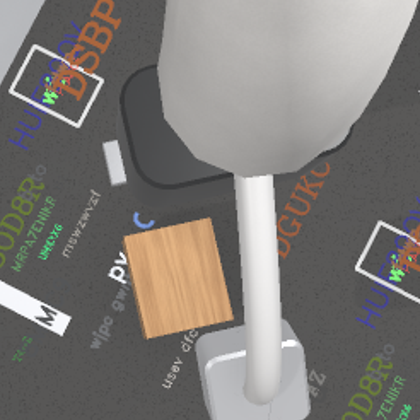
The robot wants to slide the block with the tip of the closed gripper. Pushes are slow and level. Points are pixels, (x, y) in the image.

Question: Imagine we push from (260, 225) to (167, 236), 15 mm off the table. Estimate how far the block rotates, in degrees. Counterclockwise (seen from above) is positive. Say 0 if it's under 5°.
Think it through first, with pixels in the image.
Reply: In the image, it goes mostly left.
The center of mass is at (176, 279).
The push's line passes above the center of mass.
Pushing left, above the center of mass, turns it counterclockwise.
Answer: 39
